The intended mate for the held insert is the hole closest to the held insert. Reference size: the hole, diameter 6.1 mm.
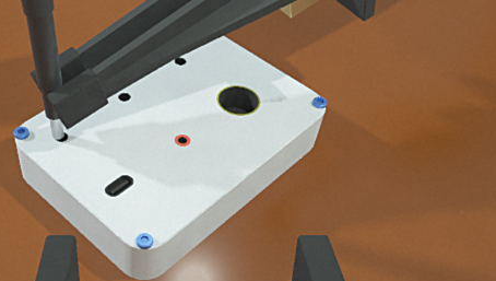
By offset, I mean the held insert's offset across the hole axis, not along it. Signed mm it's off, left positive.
1.5 mm
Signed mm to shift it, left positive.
-1.5 mm
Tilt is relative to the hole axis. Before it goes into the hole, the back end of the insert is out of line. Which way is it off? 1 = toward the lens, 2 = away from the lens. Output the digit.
2
